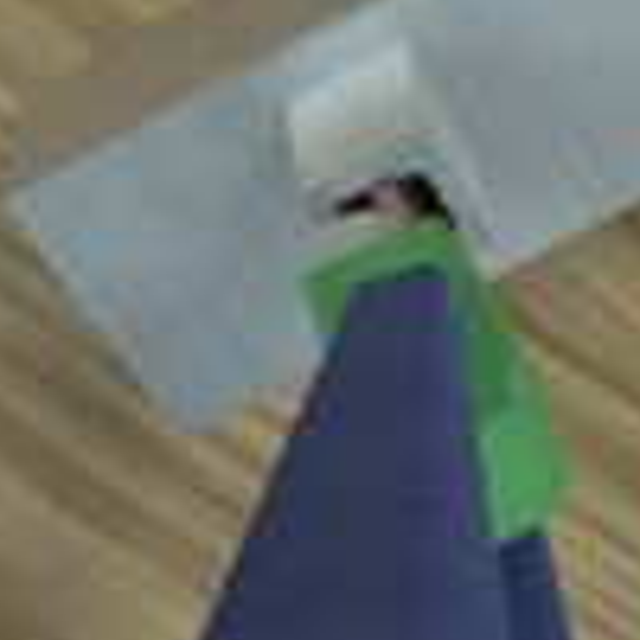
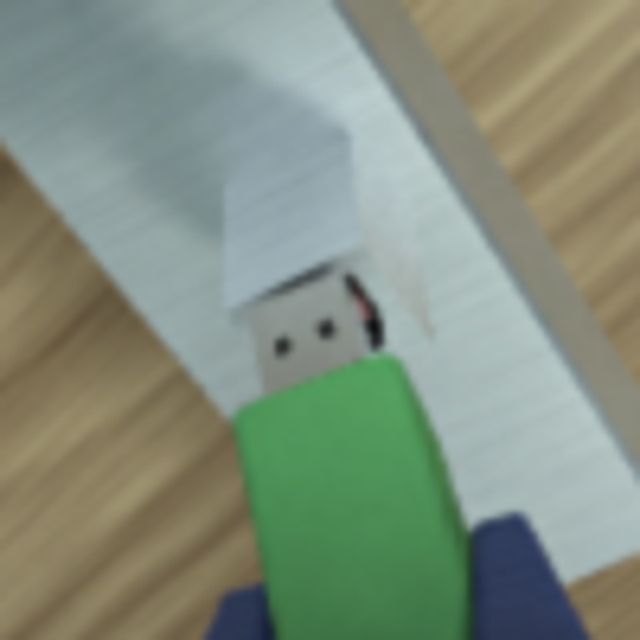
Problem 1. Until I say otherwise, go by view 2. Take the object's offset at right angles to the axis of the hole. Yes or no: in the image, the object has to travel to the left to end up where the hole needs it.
No

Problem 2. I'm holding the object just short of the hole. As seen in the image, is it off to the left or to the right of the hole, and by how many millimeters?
To the left, 2 mm

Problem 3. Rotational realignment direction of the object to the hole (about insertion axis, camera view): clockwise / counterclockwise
counterclockwise

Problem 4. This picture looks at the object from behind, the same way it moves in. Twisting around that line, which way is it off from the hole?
Clockwise.

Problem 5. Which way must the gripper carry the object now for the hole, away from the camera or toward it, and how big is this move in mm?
Away from the camera, 3 mm.

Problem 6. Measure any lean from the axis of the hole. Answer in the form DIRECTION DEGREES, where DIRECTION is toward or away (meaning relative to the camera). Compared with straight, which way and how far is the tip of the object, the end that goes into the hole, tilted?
toward 6

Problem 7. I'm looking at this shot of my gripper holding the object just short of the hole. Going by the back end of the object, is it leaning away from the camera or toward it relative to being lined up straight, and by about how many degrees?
Away from the camera, 6°

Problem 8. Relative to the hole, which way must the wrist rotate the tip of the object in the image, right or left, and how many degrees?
Right, 8 degrees

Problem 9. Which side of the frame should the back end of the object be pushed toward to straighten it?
Left
